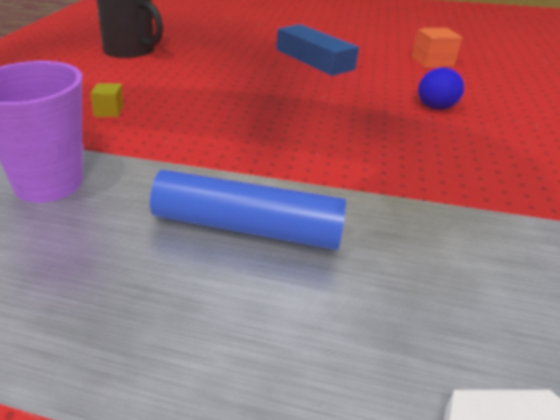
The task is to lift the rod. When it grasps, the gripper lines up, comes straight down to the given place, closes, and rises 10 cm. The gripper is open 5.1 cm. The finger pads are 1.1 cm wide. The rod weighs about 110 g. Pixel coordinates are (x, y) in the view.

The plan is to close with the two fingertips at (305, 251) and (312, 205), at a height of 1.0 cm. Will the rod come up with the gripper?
Yes
